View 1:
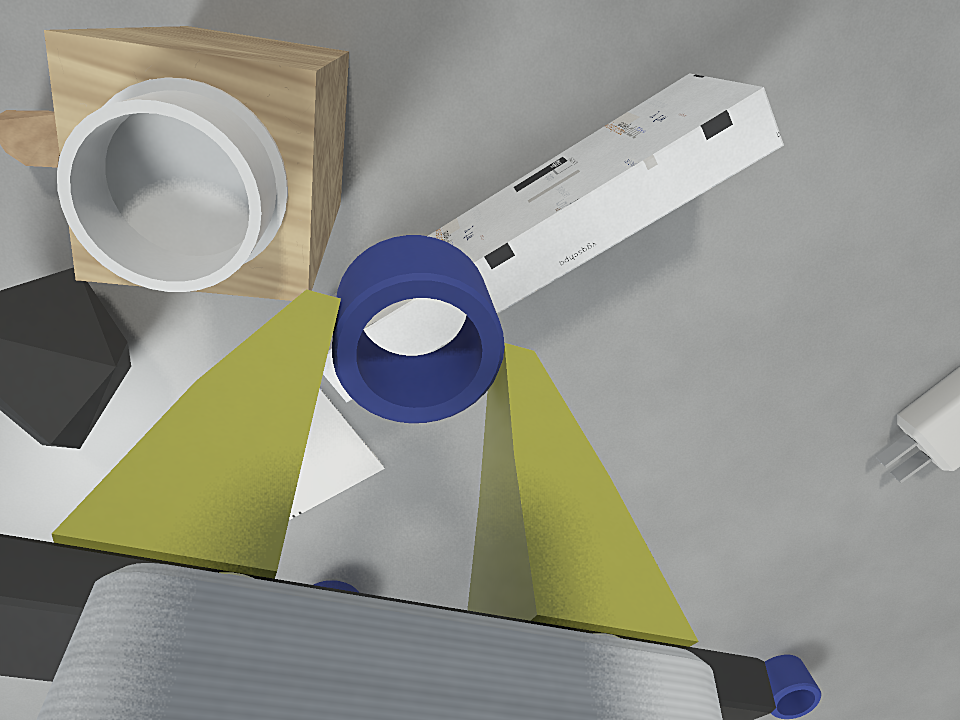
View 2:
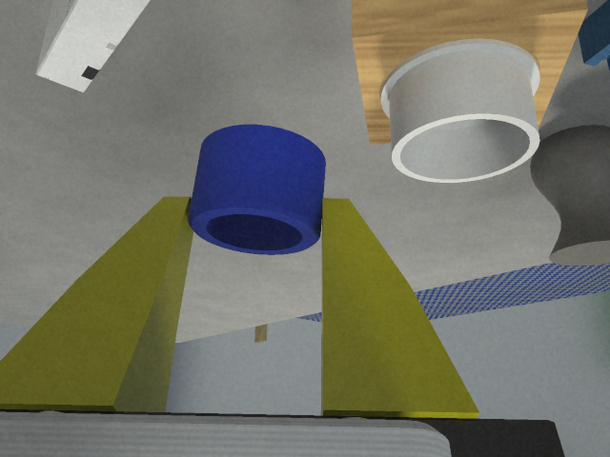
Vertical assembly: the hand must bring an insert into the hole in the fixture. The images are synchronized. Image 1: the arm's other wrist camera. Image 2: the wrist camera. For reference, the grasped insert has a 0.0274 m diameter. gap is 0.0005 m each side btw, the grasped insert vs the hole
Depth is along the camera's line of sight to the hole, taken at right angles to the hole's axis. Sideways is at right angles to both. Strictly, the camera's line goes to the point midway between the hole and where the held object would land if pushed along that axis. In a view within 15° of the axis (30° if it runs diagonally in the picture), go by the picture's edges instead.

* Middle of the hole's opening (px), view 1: (161, 202)
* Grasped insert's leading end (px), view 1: (413, 307)
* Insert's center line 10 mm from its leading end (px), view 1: (416, 333)
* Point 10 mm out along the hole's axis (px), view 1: (141, 217)
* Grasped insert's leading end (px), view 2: (263, 159)
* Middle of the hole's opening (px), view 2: (463, 152)
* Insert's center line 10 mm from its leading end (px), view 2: (258, 200)
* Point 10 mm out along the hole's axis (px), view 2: (466, 192)
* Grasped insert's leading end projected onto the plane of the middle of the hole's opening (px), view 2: (264, 140)
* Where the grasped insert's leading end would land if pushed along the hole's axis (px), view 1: (412, 298)

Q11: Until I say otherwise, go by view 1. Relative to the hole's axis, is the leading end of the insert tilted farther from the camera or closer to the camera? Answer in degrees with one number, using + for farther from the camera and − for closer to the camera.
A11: -1

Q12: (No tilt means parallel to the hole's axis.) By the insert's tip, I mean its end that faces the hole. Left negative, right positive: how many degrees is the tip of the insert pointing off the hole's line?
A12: -4°

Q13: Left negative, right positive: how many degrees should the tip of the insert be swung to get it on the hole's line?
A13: 4°
